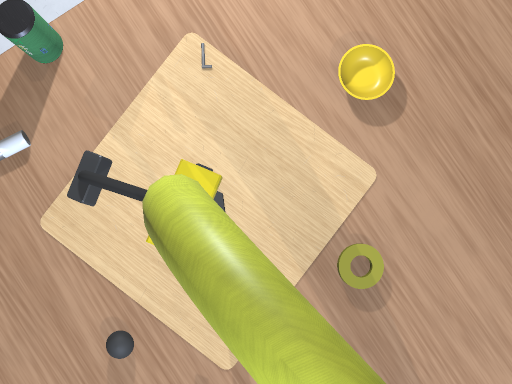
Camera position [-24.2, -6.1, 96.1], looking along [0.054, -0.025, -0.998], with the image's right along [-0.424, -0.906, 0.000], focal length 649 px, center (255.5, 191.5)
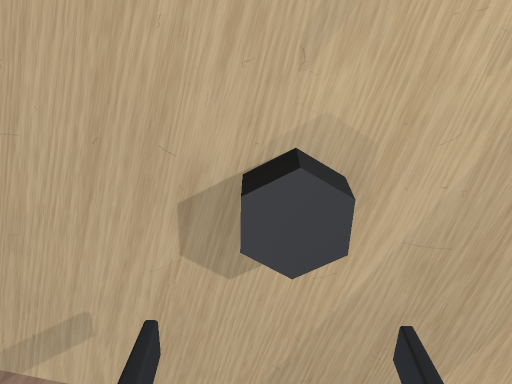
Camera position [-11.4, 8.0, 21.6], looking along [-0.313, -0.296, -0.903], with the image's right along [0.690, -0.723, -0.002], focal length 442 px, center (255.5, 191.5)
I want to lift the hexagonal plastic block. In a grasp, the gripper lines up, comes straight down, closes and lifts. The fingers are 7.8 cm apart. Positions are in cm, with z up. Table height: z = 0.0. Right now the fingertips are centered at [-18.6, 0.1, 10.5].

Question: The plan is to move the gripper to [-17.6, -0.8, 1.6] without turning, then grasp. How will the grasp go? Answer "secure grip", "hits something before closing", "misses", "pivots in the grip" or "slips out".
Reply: secure grip

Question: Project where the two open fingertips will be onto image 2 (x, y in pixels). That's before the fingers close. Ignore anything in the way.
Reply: [220, 210] and [373, 214]

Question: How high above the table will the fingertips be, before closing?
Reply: 1.6 cm

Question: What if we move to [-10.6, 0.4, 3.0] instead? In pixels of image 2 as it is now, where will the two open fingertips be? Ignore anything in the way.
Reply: [306, 100] and [490, 105]

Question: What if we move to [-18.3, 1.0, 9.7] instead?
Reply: [148, 302] and [378, 307]
